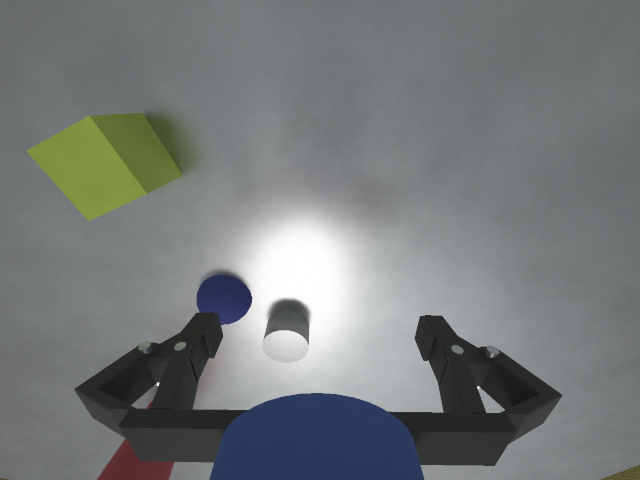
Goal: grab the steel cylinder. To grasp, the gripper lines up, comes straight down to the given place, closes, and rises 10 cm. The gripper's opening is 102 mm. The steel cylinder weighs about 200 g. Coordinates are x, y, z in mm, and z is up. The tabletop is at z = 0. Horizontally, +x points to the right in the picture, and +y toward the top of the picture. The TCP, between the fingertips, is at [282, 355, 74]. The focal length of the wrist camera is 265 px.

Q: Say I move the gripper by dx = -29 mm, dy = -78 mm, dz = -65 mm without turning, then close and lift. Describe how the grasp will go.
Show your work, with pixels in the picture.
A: Open fingertips: [227, 336] and [344, 337]
Their height above the table: 9 mm
Way in: clear.
The fingers overlap it by 13 mm from their tips.
Width at the pads: 37 mm
Once gripped, the pads press on it head-on.
Weight: about 200 g
Center of mass: [287, 336], 2 mm horizontally from the middle of where it's gripped
The pads can hold that.
Answer: It's held firmly, and lifts cleanly.
